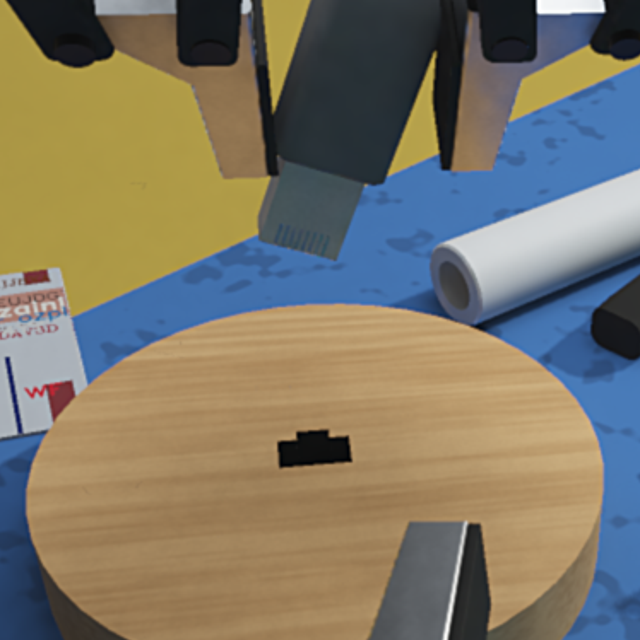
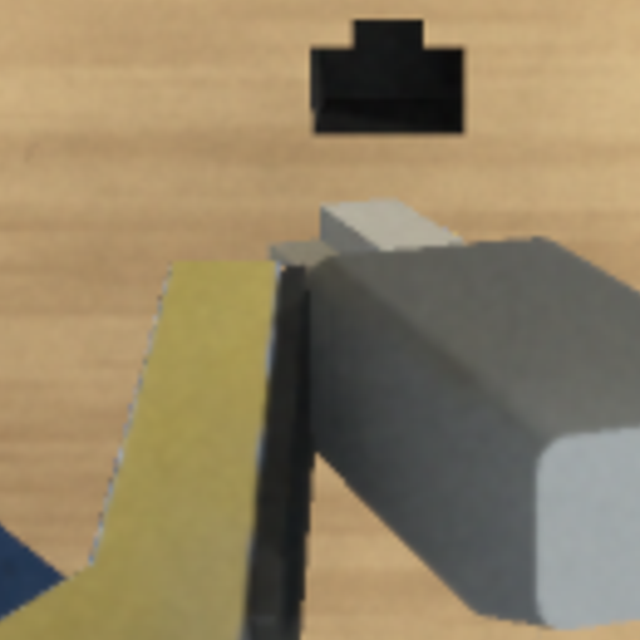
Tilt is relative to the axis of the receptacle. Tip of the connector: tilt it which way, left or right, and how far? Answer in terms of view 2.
21° to the right
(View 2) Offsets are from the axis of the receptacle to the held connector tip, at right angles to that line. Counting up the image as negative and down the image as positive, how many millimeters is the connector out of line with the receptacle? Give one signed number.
+3.5 mm
